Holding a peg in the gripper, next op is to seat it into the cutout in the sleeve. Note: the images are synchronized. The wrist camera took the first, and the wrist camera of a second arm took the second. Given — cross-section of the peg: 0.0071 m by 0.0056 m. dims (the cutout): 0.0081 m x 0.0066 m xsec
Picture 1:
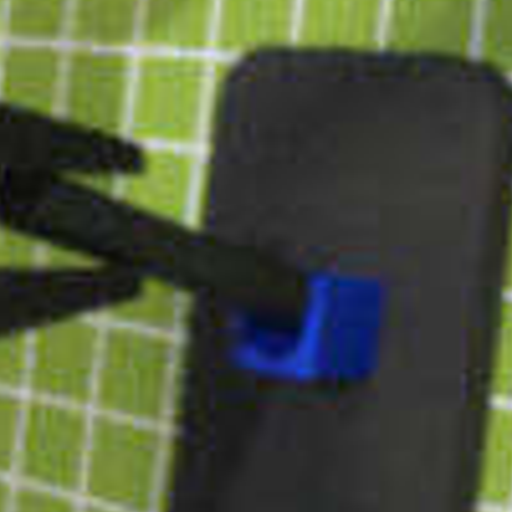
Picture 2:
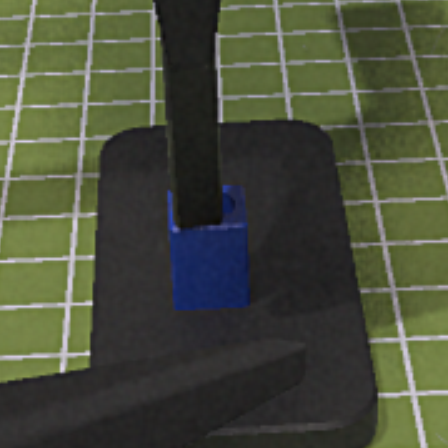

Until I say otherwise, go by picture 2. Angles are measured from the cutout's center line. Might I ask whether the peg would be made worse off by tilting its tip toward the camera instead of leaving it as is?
No
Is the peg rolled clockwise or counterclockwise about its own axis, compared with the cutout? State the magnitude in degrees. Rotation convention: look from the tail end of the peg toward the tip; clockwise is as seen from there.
counterclockwise, 6 degrees
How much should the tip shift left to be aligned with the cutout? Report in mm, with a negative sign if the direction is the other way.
-1.3
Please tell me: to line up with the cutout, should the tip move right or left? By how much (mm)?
right, 1.3 mm
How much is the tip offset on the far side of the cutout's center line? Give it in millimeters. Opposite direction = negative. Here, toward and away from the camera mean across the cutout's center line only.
-3.5
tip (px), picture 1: (285, 292)
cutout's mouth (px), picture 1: (273, 322)
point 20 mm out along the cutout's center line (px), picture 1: (166, 323)
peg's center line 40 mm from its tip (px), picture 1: (62, 208)
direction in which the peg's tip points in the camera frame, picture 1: [0.61, 0.22, 0.76]
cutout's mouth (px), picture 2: (206, 205)
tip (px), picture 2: (198, 216)
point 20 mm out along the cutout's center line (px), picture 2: (200, 80)
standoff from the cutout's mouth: 0.6 mm
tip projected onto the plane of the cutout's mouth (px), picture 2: (198, 219)
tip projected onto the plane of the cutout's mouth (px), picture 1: (288, 292)
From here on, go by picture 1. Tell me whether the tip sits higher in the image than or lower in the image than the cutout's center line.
higher
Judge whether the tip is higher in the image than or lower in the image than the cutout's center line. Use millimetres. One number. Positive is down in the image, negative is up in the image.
-3.3
